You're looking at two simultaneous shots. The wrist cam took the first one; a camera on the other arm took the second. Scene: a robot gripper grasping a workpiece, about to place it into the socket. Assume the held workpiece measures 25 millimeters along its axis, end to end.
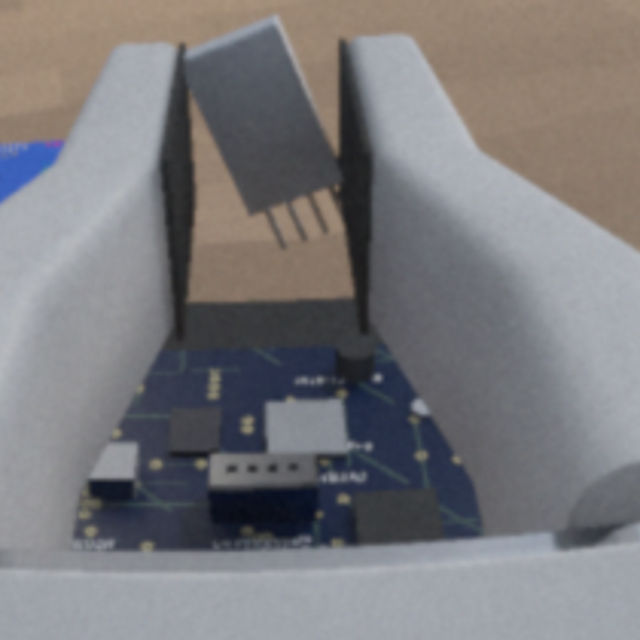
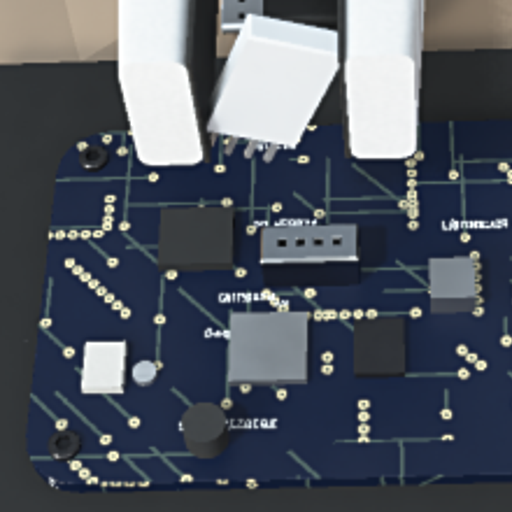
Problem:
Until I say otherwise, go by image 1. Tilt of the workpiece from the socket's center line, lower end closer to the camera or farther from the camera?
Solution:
closer
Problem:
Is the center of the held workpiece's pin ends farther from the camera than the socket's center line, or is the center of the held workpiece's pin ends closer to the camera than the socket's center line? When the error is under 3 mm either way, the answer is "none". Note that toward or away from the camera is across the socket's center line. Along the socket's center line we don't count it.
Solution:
farther
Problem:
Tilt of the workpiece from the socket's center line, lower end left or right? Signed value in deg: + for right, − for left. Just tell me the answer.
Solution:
21
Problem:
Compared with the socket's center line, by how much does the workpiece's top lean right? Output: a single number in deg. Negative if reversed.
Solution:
-21
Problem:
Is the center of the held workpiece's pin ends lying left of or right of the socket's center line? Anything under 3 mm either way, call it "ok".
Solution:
right
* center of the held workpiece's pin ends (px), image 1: x=315, y=236
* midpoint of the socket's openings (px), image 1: x=262, y=468
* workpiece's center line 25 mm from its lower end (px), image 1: x=228, y=41
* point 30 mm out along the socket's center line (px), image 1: x=254, y=272
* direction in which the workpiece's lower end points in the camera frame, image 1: [0.39, 0.85, 0.35]
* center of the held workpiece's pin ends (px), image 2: x=237, y=153
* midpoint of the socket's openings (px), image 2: x=309, y=241
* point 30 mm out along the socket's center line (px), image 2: x=294, y=108
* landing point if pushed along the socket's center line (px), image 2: x=258, y=283
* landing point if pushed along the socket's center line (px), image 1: x=315, y=429
